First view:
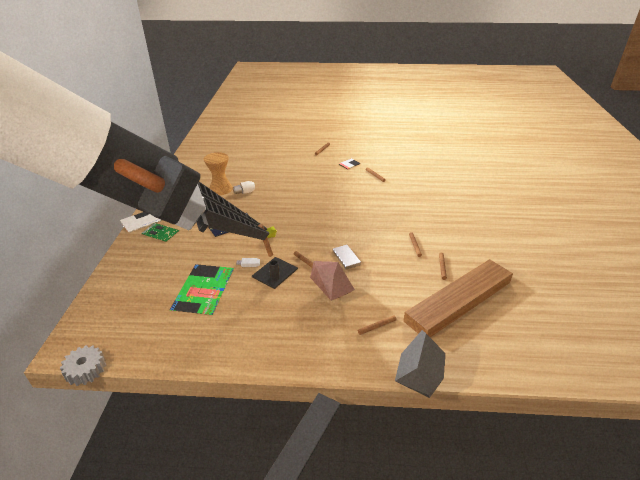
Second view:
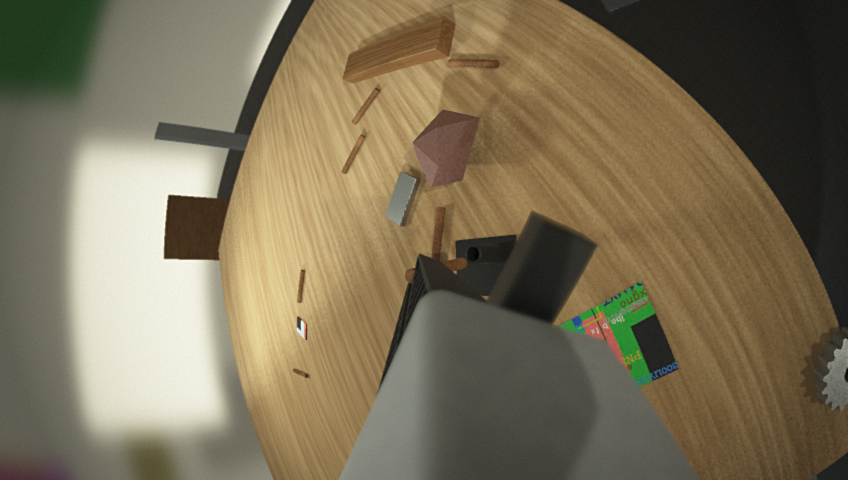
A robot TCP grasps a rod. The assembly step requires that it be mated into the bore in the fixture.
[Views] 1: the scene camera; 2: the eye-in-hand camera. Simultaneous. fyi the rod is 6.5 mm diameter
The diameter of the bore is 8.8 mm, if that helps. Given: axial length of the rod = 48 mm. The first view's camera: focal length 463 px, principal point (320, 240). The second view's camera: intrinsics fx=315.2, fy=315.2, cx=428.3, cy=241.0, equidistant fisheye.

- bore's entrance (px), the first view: (273, 262)
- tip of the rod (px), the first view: (270, 255)
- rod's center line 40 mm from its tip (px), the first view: (262, 231)
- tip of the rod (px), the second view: (462, 263)
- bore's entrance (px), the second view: (472, 254)
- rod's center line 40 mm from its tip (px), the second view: (421, 273)
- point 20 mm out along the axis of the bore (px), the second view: (451, 254)
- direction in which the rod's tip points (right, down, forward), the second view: [0.56, -0.06, 0.83]
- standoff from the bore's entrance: 9.0 mm
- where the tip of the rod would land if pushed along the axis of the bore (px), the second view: (471, 262)
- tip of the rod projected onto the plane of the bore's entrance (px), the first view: (271, 260)

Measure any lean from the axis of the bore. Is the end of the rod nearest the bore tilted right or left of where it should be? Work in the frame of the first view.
right

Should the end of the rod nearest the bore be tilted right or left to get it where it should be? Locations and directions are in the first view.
left

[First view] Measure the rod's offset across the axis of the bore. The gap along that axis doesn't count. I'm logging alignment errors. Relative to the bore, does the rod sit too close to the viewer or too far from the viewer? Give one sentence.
It sits too far from the viewer.

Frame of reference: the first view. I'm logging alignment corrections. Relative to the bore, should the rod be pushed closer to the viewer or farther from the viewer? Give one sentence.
It should be pushed closer to the viewer.

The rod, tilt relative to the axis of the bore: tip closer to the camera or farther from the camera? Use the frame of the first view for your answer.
farther

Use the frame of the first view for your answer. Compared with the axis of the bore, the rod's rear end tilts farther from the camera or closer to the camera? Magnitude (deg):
closer, 3°

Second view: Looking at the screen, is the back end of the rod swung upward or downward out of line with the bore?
downward

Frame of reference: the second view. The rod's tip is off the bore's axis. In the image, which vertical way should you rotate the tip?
Down

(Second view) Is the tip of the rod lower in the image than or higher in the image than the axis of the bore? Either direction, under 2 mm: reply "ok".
lower
